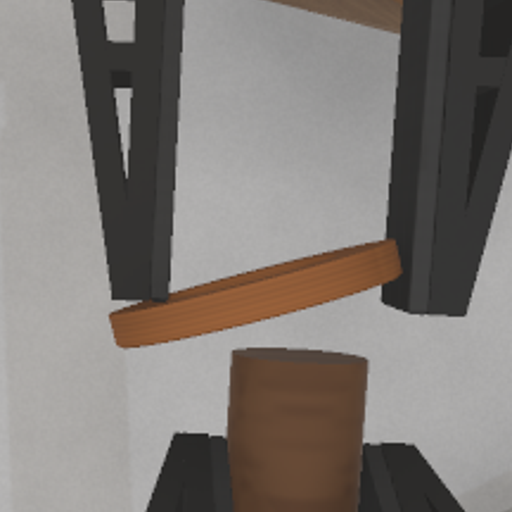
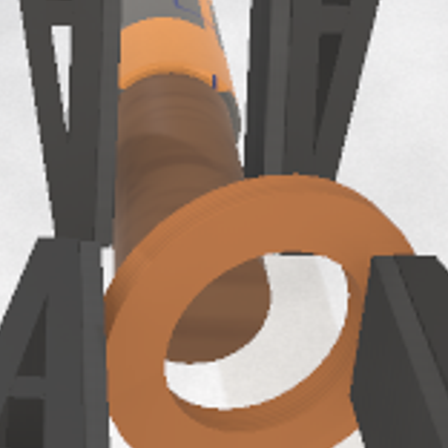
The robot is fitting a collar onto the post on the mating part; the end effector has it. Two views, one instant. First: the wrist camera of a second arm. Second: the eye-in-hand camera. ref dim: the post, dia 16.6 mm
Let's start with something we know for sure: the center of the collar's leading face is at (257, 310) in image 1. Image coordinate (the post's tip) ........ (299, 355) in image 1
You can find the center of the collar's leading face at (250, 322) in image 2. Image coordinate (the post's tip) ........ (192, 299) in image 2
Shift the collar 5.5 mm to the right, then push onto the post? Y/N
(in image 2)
No. That move goes the wrong way. Swing the collar's back end 17° to the left and 6° toward the viewer, pivoting on its leading end. Move the collar 5.5 mm to the left. Then push it straight on.
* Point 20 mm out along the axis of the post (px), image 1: (310, 188)
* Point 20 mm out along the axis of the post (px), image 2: (209, 411)
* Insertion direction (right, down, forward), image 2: [0.06, -0.43, 0.90]
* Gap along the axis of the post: 5.3 mm
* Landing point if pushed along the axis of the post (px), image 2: (245, 295)
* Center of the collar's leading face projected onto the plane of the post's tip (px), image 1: (254, 354)
